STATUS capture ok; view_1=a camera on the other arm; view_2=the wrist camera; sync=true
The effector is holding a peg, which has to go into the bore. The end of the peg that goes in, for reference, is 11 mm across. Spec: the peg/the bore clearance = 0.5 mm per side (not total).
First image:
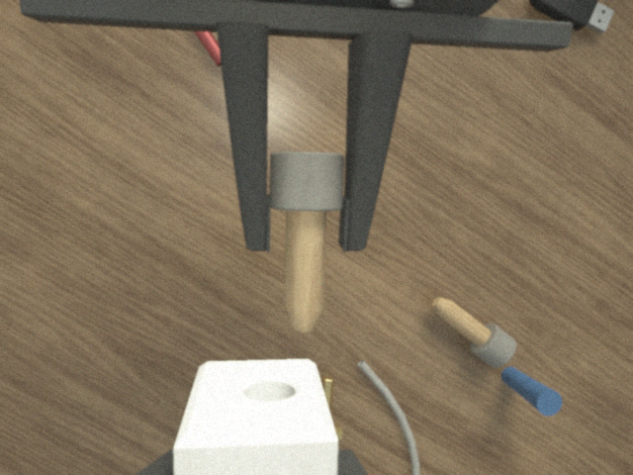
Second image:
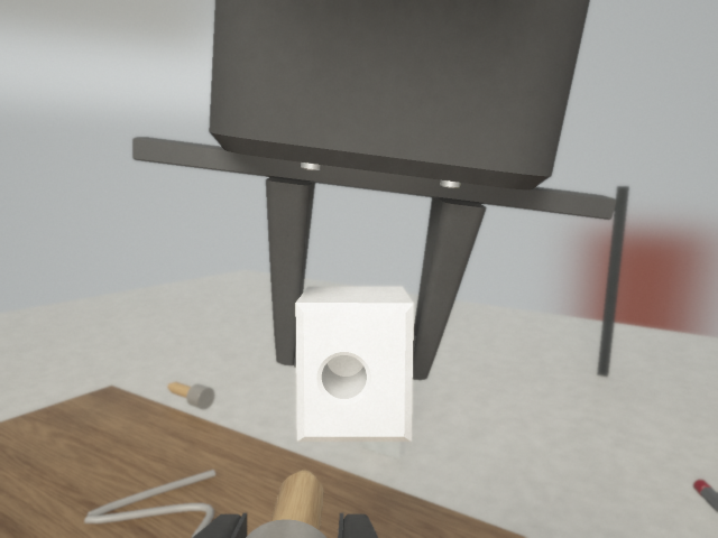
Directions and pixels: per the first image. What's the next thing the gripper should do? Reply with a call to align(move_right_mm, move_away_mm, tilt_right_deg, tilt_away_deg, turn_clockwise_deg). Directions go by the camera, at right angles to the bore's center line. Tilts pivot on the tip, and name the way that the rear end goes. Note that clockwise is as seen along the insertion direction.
align(-8.4, -26.1, 0, 0, 0)
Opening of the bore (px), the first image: (269, 387)
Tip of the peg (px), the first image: (303, 328)
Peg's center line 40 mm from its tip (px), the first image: (306, 186)
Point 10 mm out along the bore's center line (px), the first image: (270, 345)
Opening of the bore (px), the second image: (344, 378)
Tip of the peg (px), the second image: (304, 481)
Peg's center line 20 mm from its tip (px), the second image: (295, 525)
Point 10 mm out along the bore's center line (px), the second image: (343, 390)
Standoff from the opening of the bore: 5.3 mm
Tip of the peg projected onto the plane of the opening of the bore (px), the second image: (306, 471)
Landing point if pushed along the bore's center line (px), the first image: (303, 346)

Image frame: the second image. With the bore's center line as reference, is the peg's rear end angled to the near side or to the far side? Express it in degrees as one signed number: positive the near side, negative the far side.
0.0
